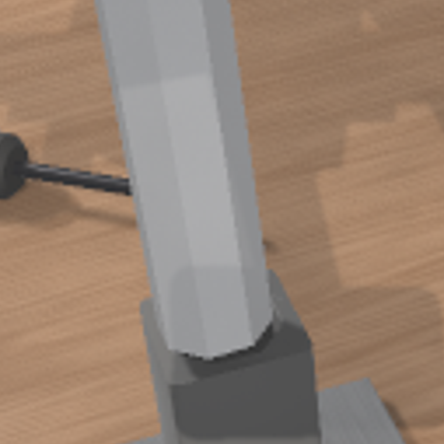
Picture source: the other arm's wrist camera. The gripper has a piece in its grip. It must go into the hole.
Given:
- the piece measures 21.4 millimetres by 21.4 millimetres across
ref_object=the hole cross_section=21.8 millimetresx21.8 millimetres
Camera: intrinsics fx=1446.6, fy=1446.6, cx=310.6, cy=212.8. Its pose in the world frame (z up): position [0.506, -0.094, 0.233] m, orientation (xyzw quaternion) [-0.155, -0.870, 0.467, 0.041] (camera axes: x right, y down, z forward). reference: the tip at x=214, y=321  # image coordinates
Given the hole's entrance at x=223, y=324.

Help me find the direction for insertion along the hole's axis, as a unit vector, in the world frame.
[0.00, 0.00, -1.00]

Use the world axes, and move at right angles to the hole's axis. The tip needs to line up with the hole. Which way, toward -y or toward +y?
-y

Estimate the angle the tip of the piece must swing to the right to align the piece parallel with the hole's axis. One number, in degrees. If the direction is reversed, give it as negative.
-1.0

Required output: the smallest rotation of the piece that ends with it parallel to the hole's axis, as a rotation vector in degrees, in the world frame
[-1, -1, 0]

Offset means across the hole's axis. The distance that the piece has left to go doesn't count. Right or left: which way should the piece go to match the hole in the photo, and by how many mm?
Right, 2 mm

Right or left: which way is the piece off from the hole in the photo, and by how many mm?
Left, 2 mm

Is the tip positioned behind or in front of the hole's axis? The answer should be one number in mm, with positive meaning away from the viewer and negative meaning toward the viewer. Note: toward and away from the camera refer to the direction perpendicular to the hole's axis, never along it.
-4

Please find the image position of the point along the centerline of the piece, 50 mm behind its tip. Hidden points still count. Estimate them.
x=178, y=100

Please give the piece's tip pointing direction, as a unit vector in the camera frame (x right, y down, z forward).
[0.09, 0.83, 0.55]

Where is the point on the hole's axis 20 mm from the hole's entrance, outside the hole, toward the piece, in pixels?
x=212, y=243

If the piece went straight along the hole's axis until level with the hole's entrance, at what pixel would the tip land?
x=217, y=336
